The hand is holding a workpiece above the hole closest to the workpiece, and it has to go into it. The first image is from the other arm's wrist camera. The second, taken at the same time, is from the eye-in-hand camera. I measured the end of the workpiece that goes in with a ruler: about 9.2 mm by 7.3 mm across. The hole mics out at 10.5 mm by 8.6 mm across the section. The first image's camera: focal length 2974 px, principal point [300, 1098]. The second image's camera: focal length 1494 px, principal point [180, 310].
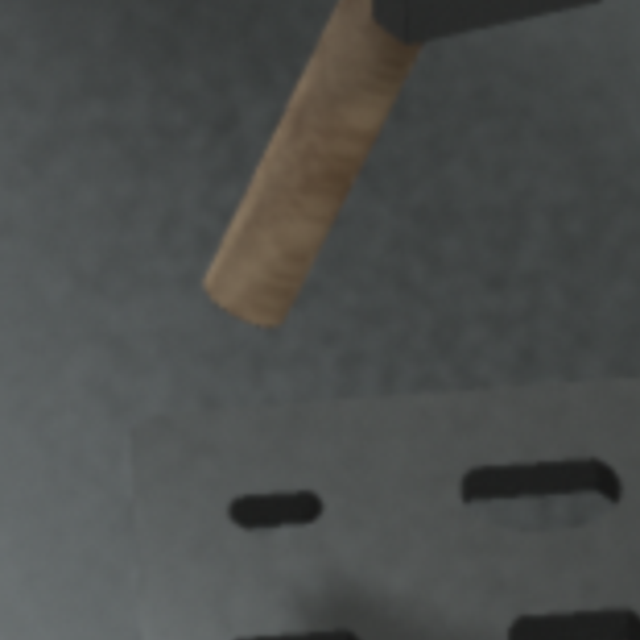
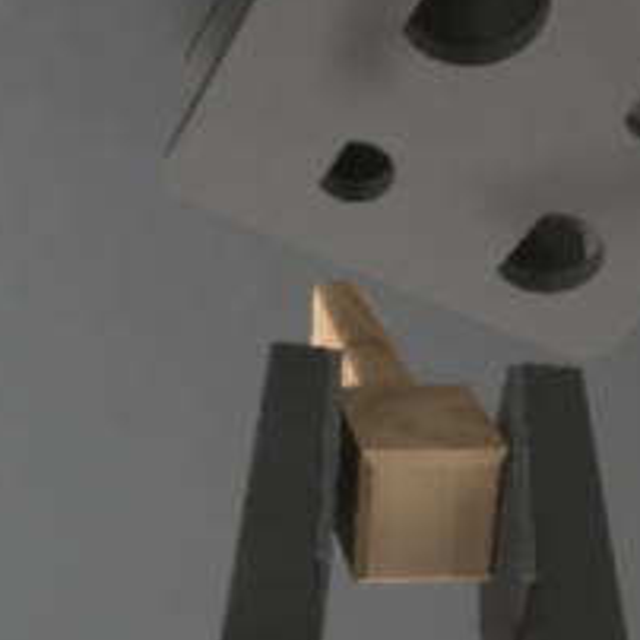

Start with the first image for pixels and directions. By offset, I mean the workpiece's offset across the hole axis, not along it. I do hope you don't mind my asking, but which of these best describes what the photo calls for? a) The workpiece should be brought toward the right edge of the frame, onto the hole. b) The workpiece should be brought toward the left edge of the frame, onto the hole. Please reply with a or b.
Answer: a
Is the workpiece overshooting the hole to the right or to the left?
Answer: left
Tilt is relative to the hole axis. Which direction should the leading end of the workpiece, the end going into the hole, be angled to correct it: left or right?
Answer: right
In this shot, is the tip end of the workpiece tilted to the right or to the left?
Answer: It's tilted to the left.
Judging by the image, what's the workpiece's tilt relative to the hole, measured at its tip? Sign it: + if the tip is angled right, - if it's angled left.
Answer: -28°
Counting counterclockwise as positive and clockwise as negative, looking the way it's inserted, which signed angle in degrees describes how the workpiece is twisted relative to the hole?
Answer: 23°
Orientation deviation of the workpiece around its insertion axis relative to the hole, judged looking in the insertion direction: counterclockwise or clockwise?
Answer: counterclockwise
